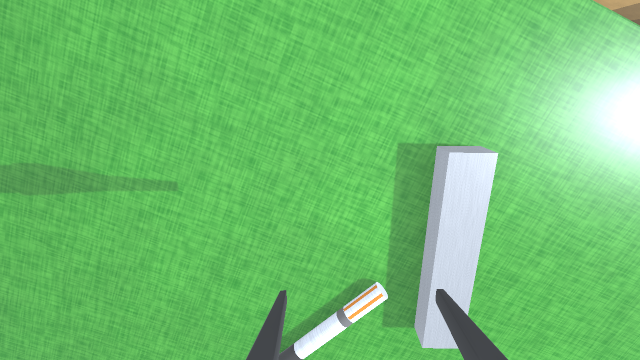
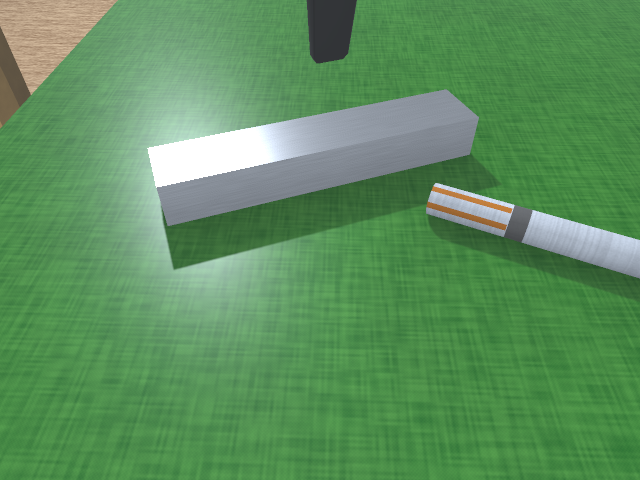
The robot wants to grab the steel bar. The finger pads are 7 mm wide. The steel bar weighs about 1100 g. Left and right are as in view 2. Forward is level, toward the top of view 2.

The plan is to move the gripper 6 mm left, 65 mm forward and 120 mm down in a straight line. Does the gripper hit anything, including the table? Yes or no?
Yes
